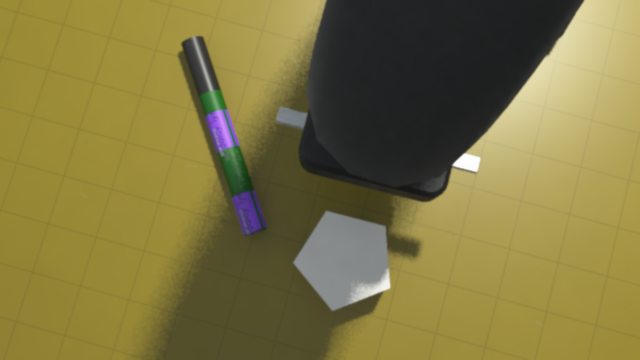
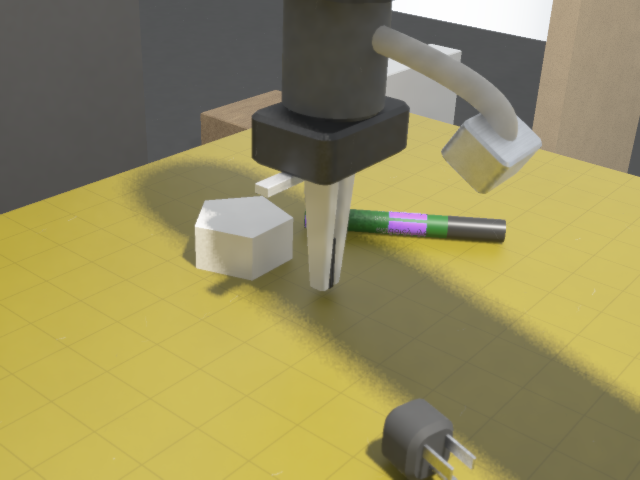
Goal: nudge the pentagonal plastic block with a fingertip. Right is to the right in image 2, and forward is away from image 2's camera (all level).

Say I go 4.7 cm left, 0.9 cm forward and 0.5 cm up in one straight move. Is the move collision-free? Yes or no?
No
